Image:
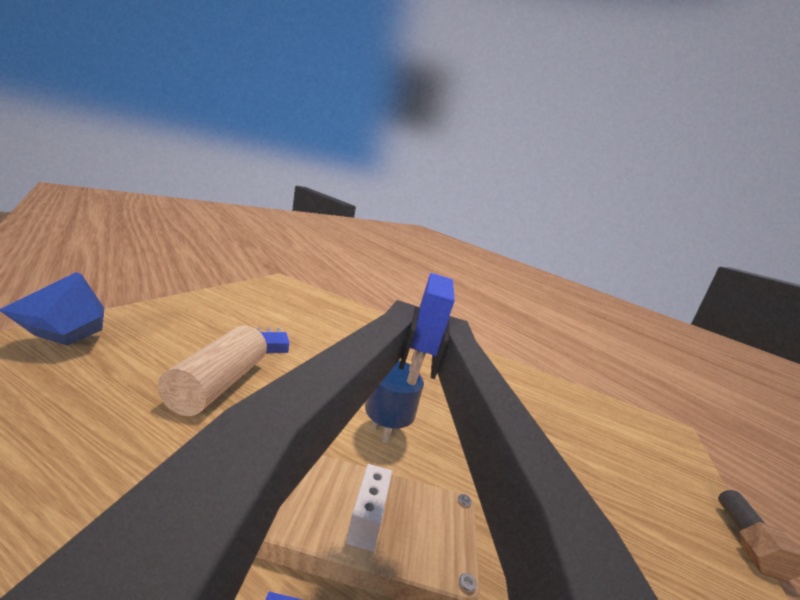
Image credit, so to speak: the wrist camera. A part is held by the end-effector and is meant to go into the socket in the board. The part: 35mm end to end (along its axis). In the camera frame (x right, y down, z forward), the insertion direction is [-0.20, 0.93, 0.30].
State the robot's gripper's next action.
Tilt the part's back end 3.9 degrees to the left, pivoting on its leading end. Shift the part 4.0 mm to the left. Then slide it straight in.

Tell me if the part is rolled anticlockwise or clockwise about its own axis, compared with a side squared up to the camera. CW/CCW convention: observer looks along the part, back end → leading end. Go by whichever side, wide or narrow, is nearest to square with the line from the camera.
Anticlockwise

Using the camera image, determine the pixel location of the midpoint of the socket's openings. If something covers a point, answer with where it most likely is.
(373, 490)

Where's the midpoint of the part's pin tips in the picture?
(413, 370)

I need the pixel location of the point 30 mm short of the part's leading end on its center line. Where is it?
(437, 298)

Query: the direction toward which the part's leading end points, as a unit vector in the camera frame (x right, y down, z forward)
[-0.27, 0.91, 0.32]

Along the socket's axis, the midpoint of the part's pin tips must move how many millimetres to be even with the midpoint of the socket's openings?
59.3 mm

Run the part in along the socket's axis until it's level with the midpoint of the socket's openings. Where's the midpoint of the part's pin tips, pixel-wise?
(383, 493)

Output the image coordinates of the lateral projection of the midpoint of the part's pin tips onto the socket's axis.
(402, 368)

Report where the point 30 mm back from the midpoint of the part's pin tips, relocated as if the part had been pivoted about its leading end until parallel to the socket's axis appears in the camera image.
(431, 296)
